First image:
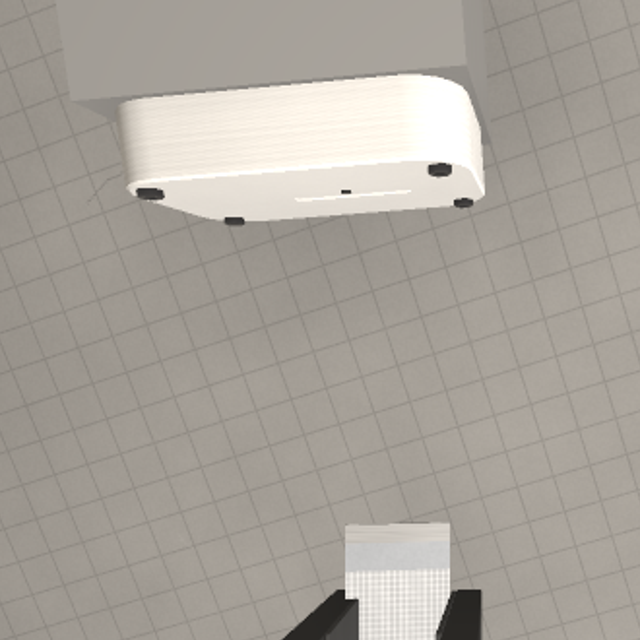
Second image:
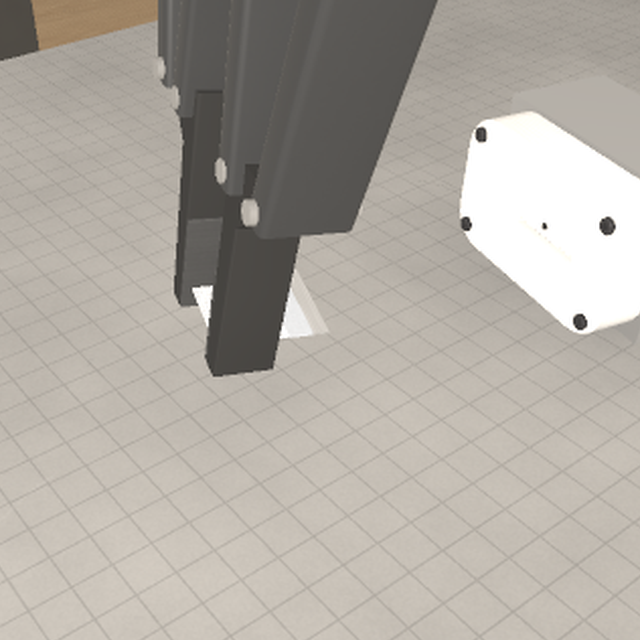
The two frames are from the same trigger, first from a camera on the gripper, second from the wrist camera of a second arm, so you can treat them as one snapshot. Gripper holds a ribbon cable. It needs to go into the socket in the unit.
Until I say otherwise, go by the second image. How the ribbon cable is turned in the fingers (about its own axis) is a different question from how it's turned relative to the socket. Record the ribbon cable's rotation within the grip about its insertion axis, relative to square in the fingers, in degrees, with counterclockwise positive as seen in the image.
-6°

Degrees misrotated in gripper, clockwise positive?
+6°

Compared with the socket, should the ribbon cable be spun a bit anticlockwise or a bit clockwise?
anticlockwise

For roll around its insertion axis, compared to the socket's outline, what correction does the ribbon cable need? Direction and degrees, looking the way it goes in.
Counterclockwise 9°

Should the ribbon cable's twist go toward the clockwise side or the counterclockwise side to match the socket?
counterclockwise

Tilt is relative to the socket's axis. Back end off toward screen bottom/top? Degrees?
Toward screen top, 8°

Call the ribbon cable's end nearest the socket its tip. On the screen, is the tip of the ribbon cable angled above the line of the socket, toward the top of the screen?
No

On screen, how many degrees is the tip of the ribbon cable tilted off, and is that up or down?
8°, down

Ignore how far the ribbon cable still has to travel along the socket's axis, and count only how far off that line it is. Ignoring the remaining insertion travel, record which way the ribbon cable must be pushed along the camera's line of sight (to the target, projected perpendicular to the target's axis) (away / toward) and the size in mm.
Away, 4 mm

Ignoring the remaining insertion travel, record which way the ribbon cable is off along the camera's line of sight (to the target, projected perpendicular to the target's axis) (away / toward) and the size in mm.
Toward, 4 mm

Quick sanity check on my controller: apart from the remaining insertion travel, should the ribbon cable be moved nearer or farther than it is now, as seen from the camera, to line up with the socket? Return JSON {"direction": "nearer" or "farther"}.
{"direction": "farther"}
